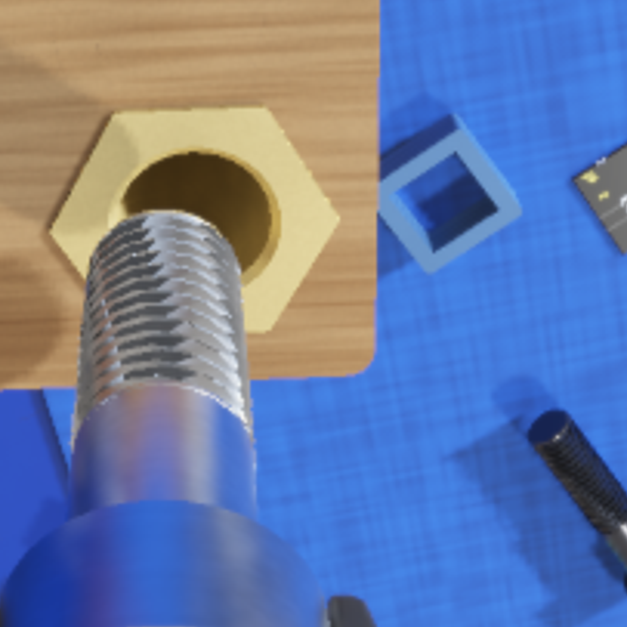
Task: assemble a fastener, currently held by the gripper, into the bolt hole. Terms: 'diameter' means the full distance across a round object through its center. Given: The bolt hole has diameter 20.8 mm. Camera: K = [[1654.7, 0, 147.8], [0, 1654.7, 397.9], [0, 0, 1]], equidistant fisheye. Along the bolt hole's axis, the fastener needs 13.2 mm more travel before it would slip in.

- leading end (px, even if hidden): [162, 274]
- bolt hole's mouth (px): [194, 226]
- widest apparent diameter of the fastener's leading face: 142 px
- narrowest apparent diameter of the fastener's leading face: 123 px
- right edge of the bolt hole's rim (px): [271, 225]
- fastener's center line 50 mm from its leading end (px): [162, 513]
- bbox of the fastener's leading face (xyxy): [92, 211, 233, 335]
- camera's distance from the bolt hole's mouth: 22.2 cm
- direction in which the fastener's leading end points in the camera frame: [0.01, -0.55, 0.84]
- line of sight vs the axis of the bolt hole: 27.4 deg
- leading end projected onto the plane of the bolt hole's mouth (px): [162, 227]
